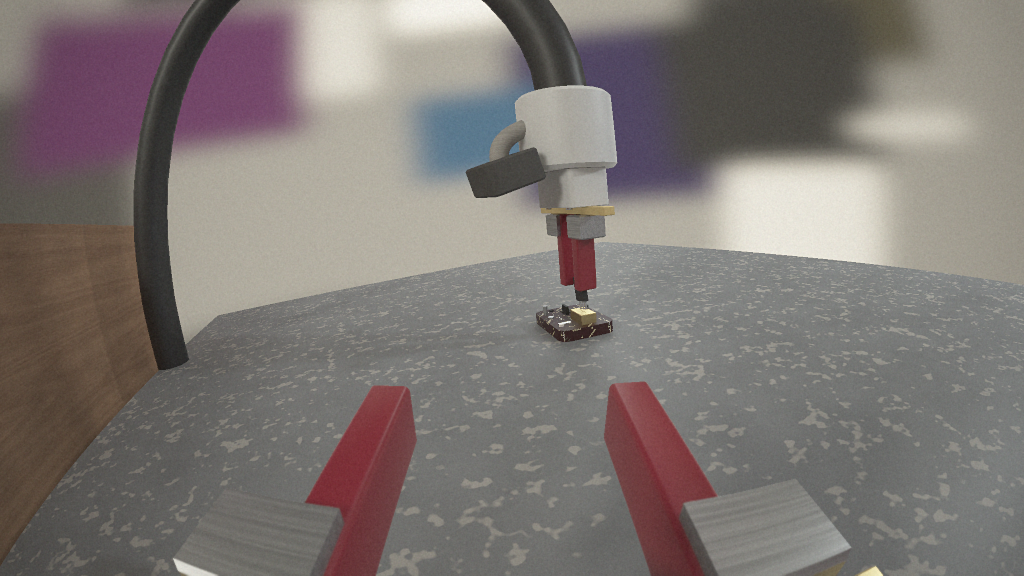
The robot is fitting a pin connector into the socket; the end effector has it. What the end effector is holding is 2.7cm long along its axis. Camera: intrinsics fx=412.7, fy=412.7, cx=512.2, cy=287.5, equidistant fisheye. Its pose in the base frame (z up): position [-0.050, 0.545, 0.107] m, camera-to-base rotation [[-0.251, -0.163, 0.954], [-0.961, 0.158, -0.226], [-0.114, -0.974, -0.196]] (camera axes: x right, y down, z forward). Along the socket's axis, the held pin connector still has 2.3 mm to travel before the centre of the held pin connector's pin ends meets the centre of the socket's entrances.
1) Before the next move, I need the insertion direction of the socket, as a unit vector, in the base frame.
[0.00, 0.00, -1.00]
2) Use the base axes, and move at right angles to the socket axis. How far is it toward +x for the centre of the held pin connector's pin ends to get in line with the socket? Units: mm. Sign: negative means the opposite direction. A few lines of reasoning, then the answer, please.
Move to the right ≈ -0.9 mm, along [-0.39, -0.92, 0.00]
Move further from the camera ≈ 3.5 mm, along [0.92, -0.39, 0.00]
x: -0.9 × -0.39 + 3.5 × 0.92 = 3.6 mm
Answer: +3.6
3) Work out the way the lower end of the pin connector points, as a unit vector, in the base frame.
[-0.11, -0.04, -0.99]
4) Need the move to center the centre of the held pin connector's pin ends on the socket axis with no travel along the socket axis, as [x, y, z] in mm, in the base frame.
[3.6, -0.5, 0.0]
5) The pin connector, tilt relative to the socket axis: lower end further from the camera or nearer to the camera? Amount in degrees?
nearer, 5°
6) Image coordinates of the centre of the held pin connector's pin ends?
(583, 309)
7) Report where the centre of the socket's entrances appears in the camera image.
(582, 311)
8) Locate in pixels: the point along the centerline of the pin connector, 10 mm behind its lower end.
(581, 297)
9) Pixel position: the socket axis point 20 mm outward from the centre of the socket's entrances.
(580, 287)
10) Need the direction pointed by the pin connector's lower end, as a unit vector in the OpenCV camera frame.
[0.18, 0.98, 0.10]
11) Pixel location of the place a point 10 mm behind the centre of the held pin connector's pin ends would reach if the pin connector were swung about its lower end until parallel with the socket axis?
(582, 297)
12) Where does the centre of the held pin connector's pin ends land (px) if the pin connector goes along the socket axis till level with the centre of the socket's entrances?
(584, 312)
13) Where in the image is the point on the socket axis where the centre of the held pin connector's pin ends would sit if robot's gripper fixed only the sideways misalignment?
(582, 308)
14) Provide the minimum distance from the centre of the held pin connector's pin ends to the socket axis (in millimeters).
3.6 mm
